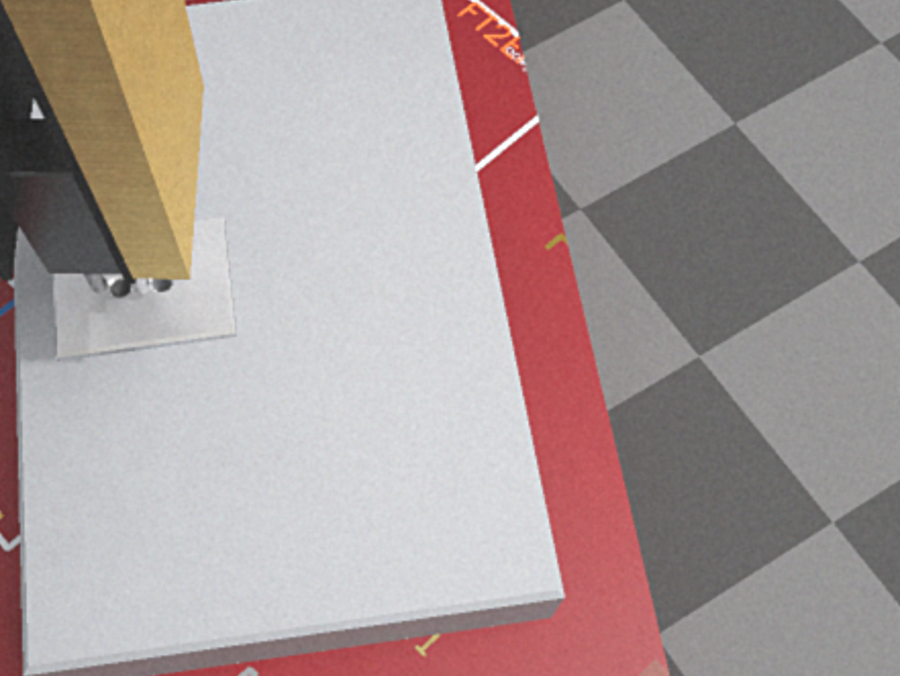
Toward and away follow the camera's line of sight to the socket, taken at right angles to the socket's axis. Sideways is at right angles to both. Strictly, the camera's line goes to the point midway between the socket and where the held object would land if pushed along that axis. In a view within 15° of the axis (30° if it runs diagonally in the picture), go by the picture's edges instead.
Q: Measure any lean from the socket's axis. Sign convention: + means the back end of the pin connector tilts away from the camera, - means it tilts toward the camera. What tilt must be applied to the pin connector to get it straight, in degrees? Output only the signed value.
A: +5
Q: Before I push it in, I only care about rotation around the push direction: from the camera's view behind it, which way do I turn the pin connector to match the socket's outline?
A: Counterclockwise
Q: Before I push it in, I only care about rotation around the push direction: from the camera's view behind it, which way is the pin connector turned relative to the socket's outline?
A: Clockwise
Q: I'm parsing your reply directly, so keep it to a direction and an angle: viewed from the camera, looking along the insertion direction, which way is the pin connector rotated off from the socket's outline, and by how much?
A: clockwise 9°
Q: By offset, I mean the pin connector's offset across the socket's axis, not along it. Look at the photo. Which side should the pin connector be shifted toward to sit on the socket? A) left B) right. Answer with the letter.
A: B
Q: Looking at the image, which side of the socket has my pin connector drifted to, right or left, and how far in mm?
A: Left, 2.2 mm
